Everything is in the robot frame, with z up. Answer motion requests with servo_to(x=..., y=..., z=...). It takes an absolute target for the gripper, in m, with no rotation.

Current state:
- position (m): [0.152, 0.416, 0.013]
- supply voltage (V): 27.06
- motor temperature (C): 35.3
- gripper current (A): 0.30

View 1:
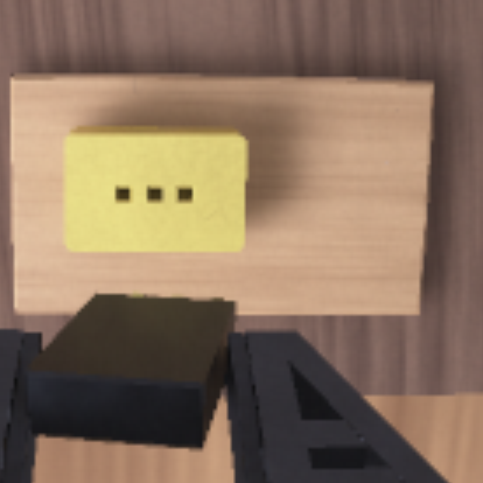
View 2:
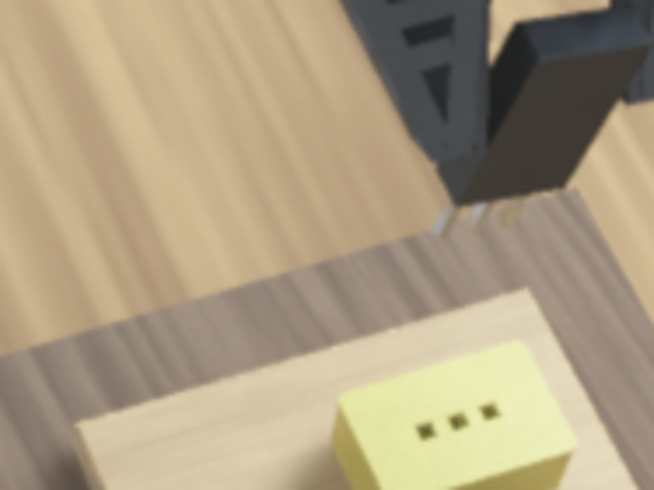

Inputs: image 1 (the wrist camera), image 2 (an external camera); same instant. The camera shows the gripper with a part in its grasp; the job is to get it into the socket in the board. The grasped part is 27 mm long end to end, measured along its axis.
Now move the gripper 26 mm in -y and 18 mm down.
servo_to(x=0.152, y=0.390, z=-0.005)
